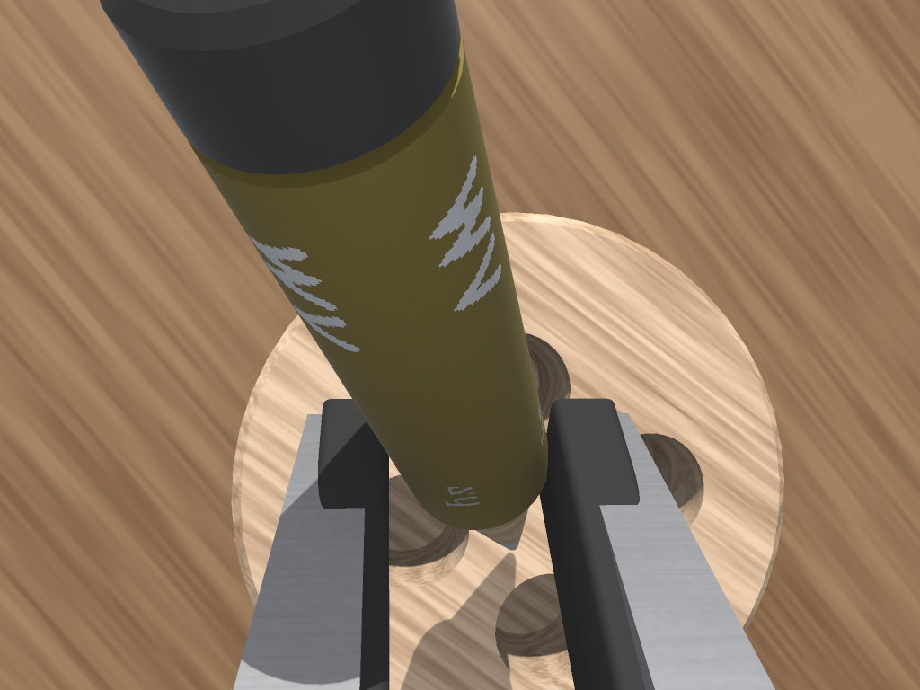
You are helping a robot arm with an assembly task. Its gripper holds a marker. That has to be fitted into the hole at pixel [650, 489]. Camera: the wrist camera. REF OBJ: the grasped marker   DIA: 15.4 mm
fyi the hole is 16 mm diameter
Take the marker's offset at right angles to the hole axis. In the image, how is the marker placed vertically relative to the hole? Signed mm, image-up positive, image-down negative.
-7 mm
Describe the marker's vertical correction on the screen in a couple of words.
Move it up
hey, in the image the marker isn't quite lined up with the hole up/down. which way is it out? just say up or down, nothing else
down
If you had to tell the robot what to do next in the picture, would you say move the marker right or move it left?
I'd say move it right.
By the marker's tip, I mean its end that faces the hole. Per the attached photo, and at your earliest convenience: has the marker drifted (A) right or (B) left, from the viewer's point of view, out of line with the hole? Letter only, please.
B
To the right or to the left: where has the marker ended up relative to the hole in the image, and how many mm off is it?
To the left, 20 mm
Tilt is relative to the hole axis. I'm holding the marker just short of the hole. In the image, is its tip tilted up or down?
Down
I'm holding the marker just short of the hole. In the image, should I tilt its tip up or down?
Up
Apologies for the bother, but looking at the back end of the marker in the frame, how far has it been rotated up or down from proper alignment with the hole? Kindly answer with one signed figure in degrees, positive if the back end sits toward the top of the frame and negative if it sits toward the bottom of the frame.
+29°
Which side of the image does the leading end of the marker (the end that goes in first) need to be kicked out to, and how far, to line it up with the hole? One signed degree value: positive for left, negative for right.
15°
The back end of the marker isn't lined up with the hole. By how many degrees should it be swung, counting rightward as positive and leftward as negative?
+15°
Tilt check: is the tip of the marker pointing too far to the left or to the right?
right
